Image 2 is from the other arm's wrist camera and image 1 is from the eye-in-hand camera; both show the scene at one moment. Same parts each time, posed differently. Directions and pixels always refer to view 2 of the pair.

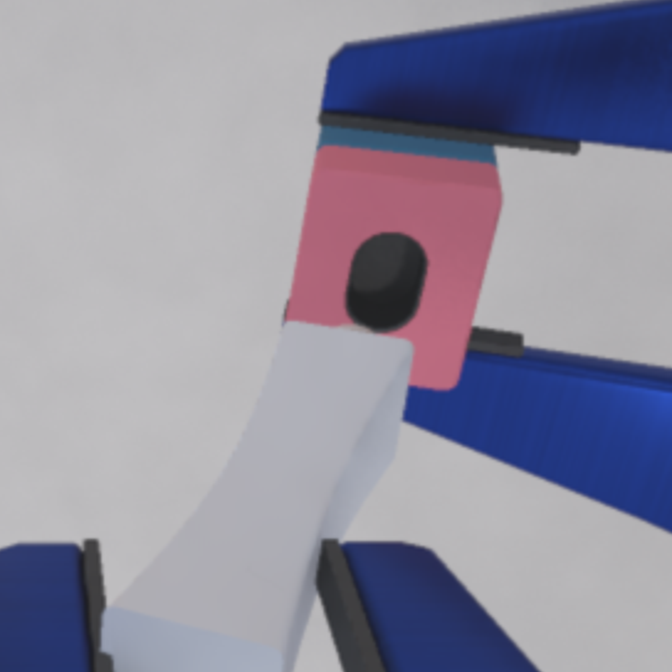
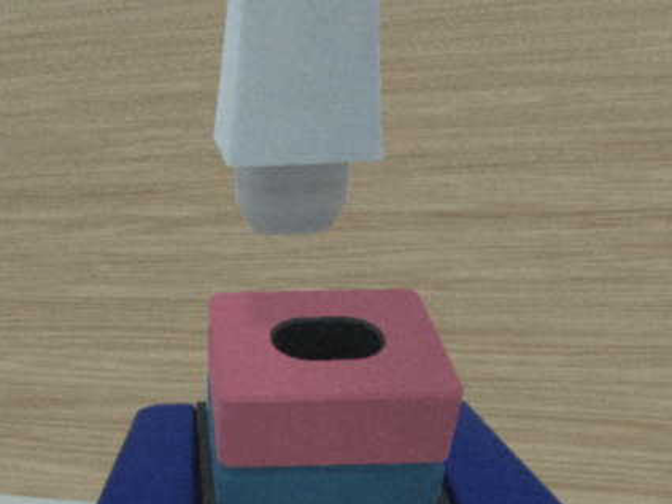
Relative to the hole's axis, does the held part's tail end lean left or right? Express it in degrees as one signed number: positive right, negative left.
-2
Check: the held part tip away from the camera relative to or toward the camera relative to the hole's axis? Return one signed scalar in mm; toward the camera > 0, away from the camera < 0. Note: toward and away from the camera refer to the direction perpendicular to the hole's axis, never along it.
-1
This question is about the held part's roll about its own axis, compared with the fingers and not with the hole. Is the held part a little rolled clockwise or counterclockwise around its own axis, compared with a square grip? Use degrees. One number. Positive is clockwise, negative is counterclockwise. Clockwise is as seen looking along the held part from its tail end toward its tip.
1
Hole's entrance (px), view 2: (327, 337)

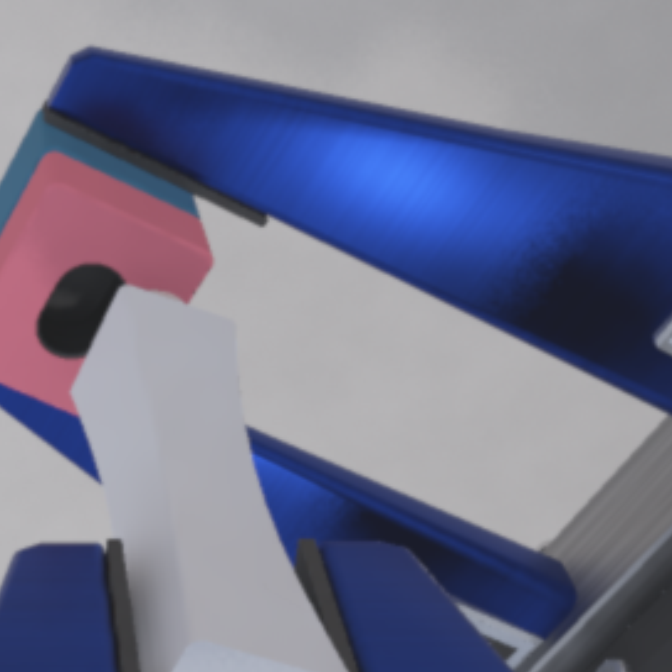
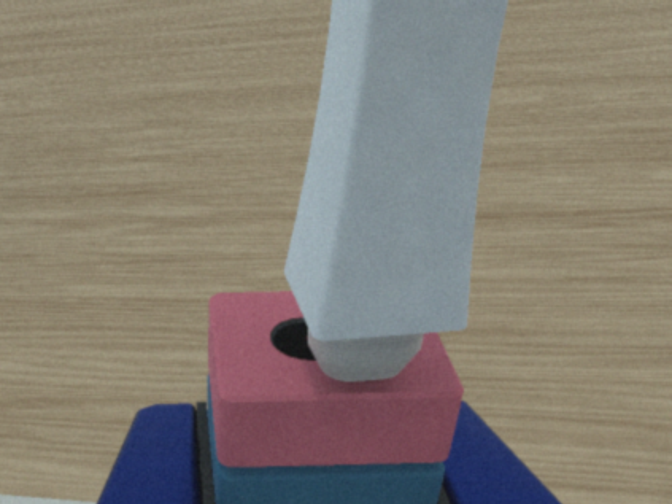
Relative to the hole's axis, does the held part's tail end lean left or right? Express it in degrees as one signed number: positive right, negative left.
0
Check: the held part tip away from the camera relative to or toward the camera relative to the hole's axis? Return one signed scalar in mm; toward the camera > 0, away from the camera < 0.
5
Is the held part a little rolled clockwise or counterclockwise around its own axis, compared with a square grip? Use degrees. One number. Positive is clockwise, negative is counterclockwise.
21
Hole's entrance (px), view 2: (327, 337)
